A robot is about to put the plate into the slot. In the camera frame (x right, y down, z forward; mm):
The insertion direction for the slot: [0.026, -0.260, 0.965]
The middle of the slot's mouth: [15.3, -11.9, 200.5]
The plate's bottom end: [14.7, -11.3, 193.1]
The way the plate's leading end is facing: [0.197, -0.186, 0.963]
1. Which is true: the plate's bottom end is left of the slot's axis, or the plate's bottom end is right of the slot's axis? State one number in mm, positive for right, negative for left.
-0.4
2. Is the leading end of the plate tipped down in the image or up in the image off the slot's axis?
down
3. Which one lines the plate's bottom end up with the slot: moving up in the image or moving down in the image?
down
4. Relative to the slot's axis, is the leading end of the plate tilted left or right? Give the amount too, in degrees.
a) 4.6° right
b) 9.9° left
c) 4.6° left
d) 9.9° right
d
